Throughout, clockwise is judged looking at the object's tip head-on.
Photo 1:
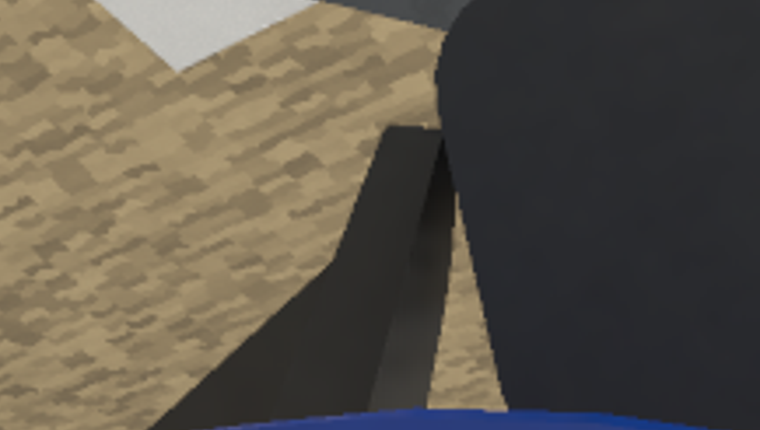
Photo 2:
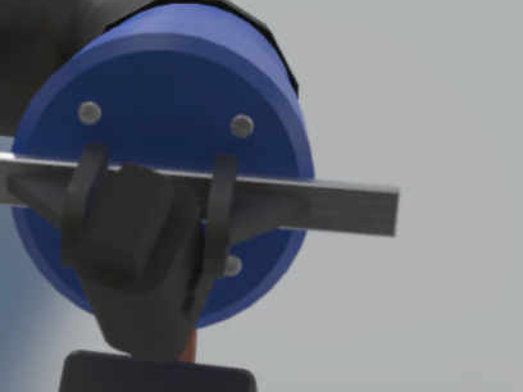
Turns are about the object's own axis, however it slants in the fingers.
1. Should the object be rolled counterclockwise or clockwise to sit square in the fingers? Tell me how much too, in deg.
17° counterclockwise
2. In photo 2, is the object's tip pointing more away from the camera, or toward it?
Toward
